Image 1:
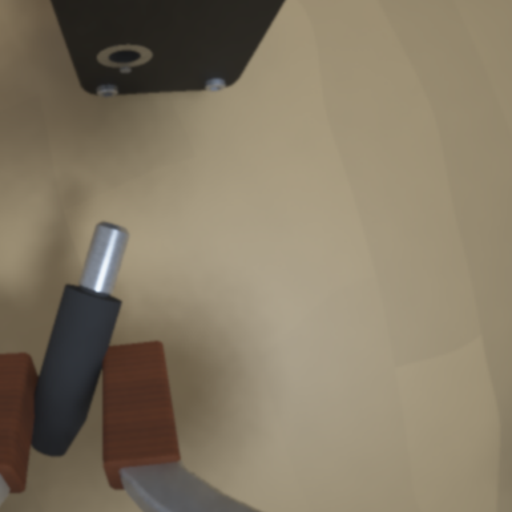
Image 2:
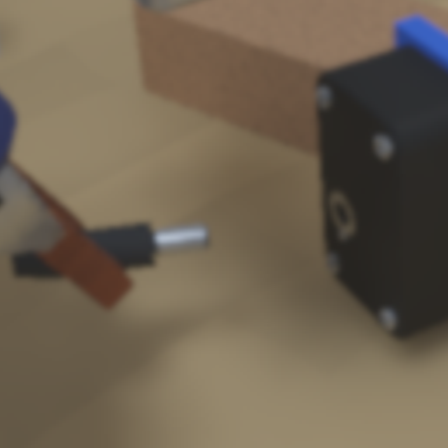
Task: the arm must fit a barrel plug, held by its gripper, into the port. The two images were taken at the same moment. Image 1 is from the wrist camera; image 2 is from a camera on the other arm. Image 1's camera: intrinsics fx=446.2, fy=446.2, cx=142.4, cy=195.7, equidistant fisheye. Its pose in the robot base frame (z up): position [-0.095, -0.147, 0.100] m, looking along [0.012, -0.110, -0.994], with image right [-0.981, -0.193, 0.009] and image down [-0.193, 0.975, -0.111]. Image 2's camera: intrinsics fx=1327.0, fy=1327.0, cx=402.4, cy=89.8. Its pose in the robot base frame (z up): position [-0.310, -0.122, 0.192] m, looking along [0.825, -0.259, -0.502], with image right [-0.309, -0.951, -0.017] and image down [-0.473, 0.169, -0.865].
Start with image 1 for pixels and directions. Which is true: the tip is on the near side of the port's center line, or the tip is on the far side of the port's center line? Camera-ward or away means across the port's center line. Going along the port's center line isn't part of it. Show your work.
Image 1: tip at (114, 224), port at (124, 56)
Image 2: tip at (208, 236), port at (342, 213)
Let g be the gap along the axis, d the offset away from image 1's camera, and s the offset to the right in image 1
s ≈ -3.3 mm
In image 1 it looks 25.0 mm out along the axis: 0.91 g + 0.41 d + 0.01 s = 25.0
In image 2 it looks -5.3 mm across the axis (down is positive): 0.76 d + 0.65 s = -5.3
Solving: g = 29.4 mm, d = -4.2 mm
=> near side

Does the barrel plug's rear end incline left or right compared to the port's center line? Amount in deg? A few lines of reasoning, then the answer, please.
Tip at (114, 224)
30 mm back along its center line: (61, 404)
If it were straight, that would be at (128, 412)
The difference has a component of 66.4 px left
At about 6.29 px/mm, that's 66.4 / 6.29 = 10.6 mm
Its rear end leans asin(10.6 / 30) = 21° that way, so its tip points right
=> 21° left

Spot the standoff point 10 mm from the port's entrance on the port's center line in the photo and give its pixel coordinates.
(128, 109)

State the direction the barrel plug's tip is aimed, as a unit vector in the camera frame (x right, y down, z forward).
[0.29, -0.95, 0.12]

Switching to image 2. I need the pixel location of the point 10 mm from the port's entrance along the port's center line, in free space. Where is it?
(301, 229)

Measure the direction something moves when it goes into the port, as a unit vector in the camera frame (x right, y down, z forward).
[0.84, -0.29, 0.46]

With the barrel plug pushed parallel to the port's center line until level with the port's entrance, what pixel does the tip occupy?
(333, 189)

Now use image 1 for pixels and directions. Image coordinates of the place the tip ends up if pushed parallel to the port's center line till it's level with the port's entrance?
(104, 47)
